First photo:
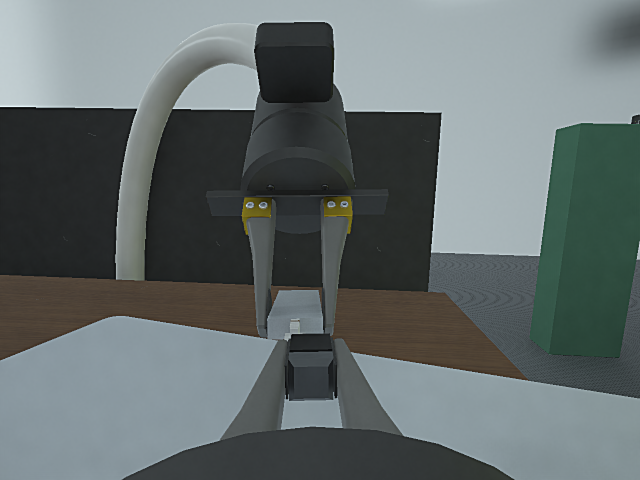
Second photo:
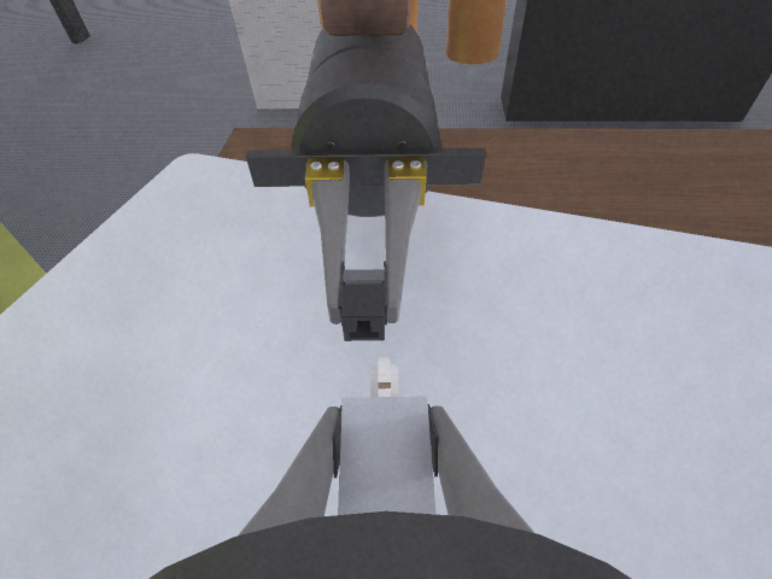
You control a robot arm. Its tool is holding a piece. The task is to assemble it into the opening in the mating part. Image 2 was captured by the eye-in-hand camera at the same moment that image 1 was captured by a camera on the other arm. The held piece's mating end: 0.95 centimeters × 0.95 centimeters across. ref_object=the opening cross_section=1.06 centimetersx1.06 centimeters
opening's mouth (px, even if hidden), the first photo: (310, 351)
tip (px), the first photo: (294, 337)
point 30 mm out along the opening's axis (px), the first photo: (310, 324)
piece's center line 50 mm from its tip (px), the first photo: (297, 310)
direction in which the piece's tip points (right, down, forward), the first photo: [0.03, 0.06, -1.00]
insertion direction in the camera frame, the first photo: [0.03, 0.15, -0.99]
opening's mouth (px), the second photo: (363, 329)
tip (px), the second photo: (383, 362)
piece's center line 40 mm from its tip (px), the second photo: (386, 490)
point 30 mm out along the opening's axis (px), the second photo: (361, 408)
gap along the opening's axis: 13.7 mm
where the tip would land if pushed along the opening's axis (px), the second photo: (383, 329)
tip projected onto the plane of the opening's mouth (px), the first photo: (292, 351)
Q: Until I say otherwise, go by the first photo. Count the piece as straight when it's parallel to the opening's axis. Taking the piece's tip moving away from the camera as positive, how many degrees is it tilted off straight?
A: -5°
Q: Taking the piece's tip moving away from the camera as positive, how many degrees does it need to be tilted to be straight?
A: 5°
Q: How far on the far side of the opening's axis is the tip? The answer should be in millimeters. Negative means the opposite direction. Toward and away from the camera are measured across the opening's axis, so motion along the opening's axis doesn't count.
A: 0.4
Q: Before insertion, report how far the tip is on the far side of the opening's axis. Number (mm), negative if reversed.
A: 0.4
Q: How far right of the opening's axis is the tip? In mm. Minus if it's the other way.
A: -7.1
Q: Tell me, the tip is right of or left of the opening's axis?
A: left
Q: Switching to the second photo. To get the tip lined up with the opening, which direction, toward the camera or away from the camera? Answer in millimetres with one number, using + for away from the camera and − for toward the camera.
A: 0.2
